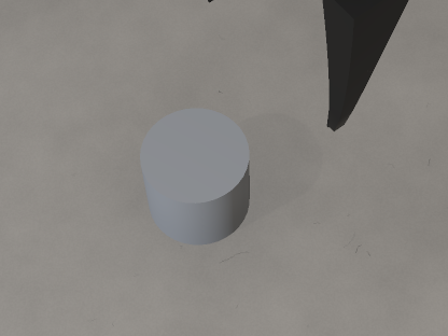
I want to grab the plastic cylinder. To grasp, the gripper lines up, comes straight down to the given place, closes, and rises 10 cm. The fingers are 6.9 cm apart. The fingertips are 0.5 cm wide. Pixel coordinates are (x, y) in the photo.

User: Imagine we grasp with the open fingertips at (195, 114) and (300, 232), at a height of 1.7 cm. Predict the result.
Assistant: A finger catches its edge, and pushes it aside.
